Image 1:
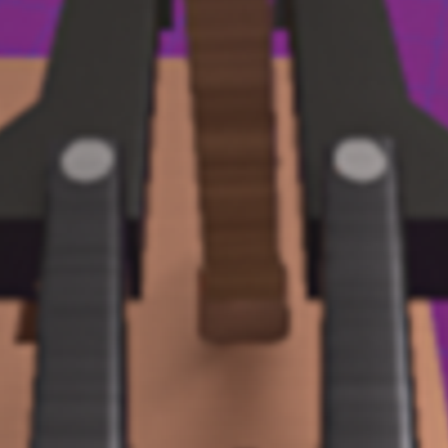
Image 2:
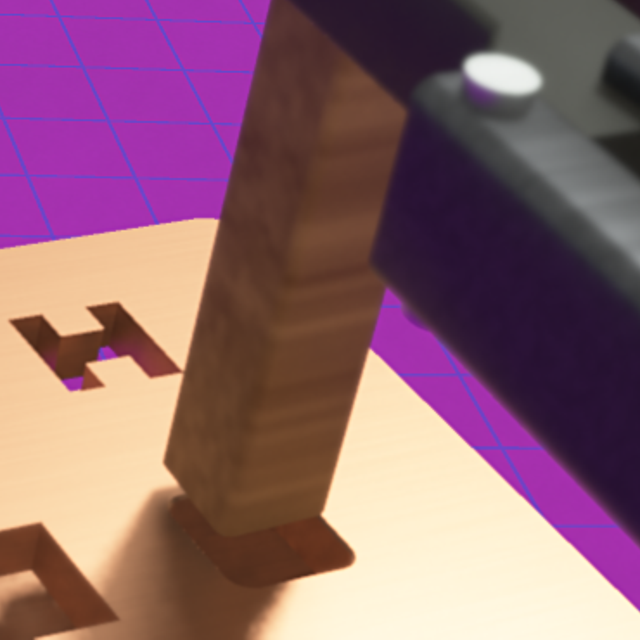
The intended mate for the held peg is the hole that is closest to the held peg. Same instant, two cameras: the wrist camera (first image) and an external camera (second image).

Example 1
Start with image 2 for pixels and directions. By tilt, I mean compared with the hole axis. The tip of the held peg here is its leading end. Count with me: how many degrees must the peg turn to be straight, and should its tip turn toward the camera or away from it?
4 degrees, toward the camera.
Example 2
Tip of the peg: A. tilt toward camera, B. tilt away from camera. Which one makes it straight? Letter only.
A
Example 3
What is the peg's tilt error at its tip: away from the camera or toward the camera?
The tip is off by 4° away from the camera.
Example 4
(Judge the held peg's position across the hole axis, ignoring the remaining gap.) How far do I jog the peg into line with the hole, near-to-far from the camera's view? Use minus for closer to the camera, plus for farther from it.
-3 mm
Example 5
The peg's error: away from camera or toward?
Away from the camera.
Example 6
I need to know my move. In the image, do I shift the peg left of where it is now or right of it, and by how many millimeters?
Right of it, 3 mm
